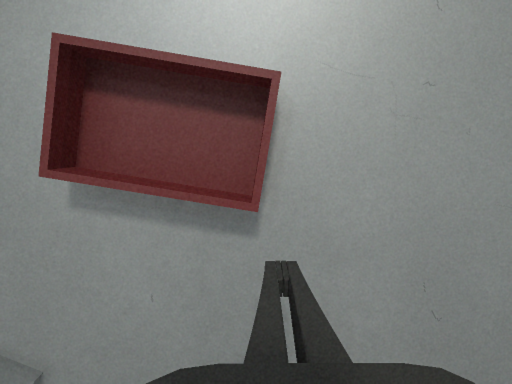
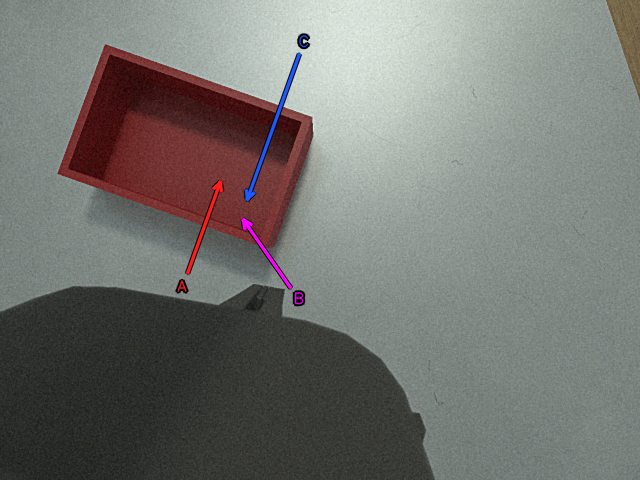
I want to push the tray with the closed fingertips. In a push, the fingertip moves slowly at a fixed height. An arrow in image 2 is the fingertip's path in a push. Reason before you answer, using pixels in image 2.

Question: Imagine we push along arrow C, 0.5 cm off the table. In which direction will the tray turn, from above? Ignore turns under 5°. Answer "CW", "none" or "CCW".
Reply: Center of mass: [198, 155]
Path: [299, 54] to [247, 199]
Looking along the push, its line passes 3.2 cm left of the center of mass.
Pushing on the left turns it clockwise.
Answer: CW
